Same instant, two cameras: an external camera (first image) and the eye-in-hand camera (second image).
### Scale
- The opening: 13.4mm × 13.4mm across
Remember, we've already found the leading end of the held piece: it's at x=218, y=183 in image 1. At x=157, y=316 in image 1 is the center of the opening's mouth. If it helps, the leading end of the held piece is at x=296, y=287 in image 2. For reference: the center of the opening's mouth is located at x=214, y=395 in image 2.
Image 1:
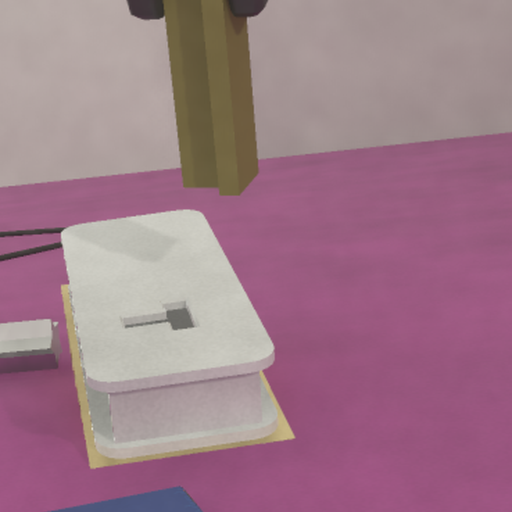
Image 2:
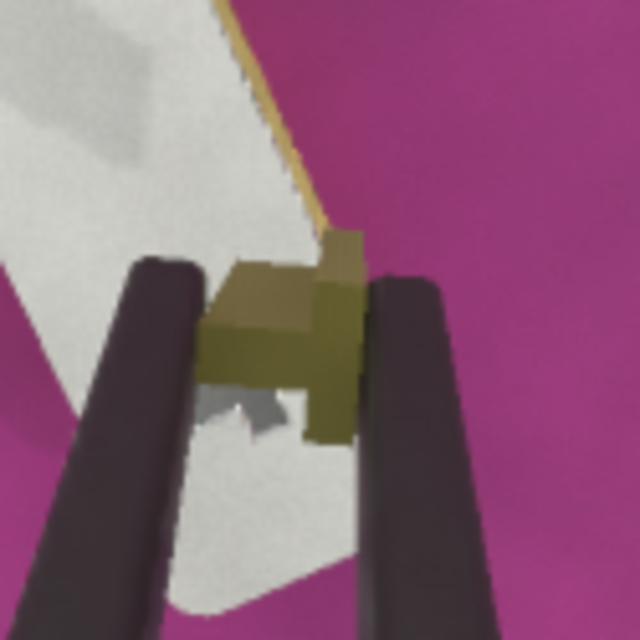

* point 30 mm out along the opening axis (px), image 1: x=142, y=170
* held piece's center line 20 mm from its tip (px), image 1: x=208, y=83
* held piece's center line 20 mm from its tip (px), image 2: x=289, y=314
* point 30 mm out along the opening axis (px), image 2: x=197, y=449
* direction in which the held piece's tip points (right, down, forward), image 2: [0.00, -0.16, 0.99]
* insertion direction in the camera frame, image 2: [-0.02, -0.15, 0.99]
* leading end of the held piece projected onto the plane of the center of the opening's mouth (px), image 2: x=298, y=265
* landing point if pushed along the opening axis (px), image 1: x=225, y=285
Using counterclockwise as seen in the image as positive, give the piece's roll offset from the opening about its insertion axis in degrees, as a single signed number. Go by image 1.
-29.0
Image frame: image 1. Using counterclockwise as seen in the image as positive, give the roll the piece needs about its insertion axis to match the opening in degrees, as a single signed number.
29.0
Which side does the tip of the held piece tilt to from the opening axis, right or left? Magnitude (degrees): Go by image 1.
1.2° right
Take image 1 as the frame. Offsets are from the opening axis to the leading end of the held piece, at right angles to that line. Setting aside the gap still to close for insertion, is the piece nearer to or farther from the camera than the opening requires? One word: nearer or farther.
farther
